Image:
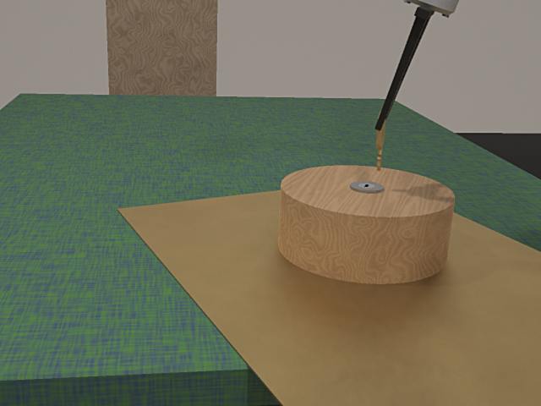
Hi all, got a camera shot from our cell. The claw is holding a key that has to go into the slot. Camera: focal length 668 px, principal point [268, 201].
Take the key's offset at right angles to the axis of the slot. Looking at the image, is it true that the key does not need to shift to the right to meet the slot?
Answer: Yes
